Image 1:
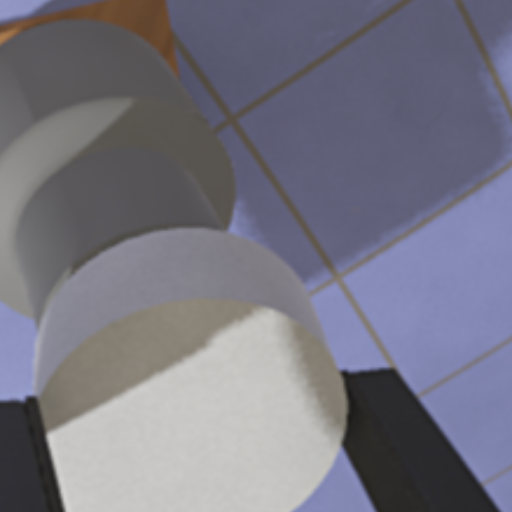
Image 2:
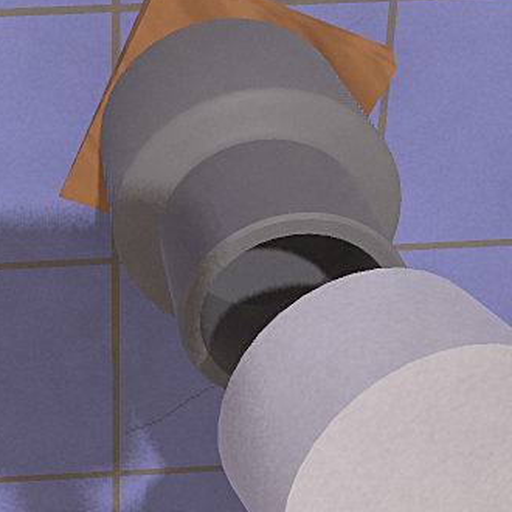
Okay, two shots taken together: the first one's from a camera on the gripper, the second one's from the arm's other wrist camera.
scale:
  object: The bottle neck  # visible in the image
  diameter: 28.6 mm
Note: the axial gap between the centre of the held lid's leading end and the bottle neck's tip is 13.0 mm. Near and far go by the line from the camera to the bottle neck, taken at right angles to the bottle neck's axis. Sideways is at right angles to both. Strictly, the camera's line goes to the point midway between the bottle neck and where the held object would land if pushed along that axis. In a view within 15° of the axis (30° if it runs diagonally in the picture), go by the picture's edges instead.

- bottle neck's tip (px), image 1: [148, 318]
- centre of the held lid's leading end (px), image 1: [177, 355]
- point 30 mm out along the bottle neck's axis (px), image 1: [217, 487]
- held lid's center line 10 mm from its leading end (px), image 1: [185, 405]
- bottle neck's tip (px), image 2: [296, 315]
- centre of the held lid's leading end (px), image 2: [358, 402]
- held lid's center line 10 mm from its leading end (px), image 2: [409, 458]
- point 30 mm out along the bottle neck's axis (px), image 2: [371, 502]
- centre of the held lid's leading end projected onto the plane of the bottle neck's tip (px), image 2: [327, 331]
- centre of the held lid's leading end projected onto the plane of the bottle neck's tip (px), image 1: [148, 290]
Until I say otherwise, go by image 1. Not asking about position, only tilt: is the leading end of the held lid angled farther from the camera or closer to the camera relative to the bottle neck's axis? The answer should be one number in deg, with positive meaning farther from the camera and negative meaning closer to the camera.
12
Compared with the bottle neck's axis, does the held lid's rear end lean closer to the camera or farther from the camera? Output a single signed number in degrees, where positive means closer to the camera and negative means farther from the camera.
12
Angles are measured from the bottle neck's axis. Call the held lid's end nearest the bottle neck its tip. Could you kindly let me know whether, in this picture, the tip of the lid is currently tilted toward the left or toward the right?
The tip is tilted toward the right.
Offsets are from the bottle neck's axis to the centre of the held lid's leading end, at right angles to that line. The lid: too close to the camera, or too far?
Too close
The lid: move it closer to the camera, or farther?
Farther
